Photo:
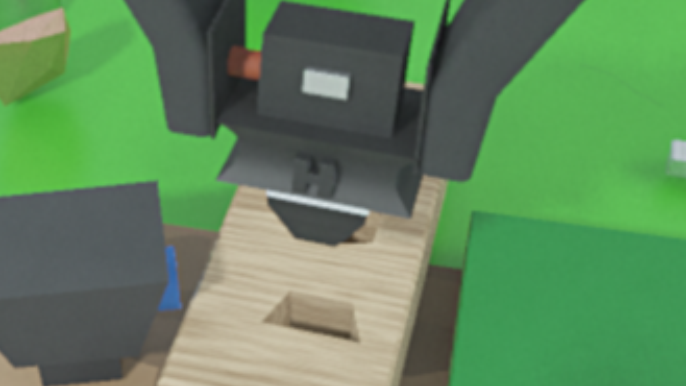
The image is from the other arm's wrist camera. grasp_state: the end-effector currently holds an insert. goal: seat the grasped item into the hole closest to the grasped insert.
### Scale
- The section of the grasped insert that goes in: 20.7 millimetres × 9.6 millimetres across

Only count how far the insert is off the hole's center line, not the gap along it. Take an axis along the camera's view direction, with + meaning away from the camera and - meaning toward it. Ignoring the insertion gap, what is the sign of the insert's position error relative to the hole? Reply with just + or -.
-
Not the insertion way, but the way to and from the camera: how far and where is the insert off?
2.5 mm too close to the camera
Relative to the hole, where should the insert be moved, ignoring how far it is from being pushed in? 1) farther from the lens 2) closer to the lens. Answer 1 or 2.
1
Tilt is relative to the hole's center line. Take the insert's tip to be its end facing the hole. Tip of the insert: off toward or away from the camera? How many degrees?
Toward, 7°
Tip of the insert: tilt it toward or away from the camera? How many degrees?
Away, 7°
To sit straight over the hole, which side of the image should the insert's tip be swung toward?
Right
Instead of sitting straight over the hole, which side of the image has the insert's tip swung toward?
Left
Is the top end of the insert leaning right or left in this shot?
Right.
